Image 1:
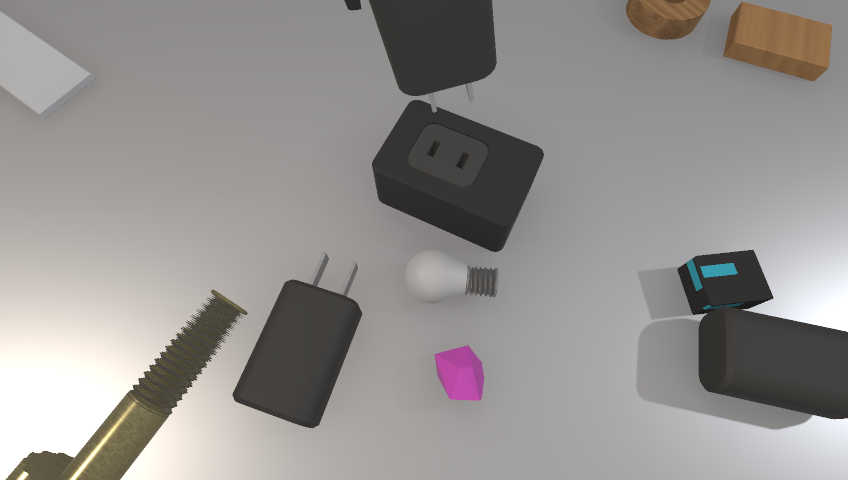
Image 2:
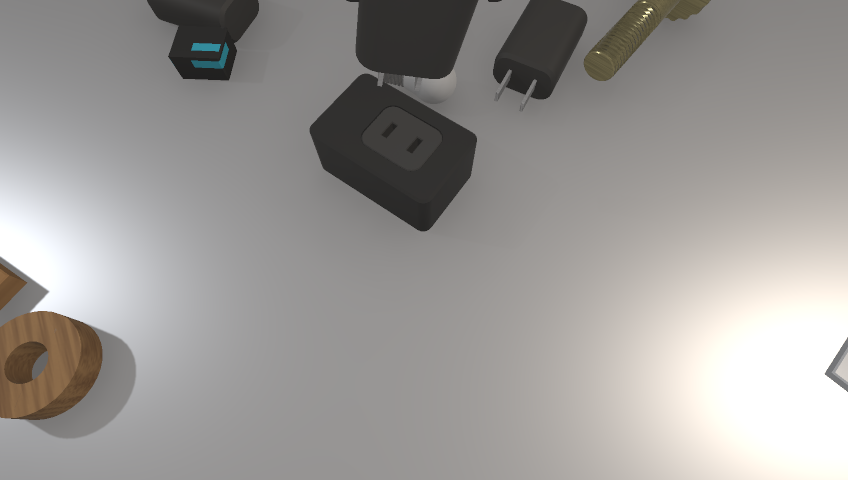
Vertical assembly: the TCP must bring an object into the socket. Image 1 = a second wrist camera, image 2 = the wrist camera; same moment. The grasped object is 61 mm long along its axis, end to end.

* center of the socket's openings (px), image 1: [448, 154]
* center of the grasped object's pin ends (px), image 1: [452, 101]
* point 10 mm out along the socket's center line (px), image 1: [449, 139]
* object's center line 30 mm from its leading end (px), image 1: [436, 27]
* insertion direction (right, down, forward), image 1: [0.00, 0.39, 0.92]
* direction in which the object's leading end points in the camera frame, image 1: [0.19, 0.43, 0.88]
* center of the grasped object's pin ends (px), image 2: [398, 81]
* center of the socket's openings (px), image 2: [401, 137]
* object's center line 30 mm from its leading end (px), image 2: [412, 15]
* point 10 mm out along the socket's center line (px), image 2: [400, 121]
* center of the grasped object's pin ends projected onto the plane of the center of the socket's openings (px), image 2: [402, 136]
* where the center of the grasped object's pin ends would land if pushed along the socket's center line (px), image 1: [447, 154]

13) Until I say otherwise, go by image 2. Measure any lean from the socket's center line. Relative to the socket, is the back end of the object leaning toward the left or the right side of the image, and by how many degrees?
Toward the right side, 10 degrees

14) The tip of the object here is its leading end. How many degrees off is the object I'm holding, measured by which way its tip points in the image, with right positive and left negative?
-10°

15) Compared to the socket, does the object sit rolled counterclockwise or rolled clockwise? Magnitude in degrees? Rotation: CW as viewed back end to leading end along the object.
counterclockwise, 35°

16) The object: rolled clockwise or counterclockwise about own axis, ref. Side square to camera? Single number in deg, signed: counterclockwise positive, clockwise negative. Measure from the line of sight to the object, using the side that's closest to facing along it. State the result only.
9

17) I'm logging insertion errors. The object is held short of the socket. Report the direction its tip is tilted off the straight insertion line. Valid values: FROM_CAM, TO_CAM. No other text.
FROM_CAM

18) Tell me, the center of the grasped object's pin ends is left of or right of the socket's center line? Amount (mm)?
right, 0.2 mm

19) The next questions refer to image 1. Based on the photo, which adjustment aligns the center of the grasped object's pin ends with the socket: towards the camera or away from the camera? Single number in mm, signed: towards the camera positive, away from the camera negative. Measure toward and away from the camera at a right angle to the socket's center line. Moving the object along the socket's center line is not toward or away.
-0.2
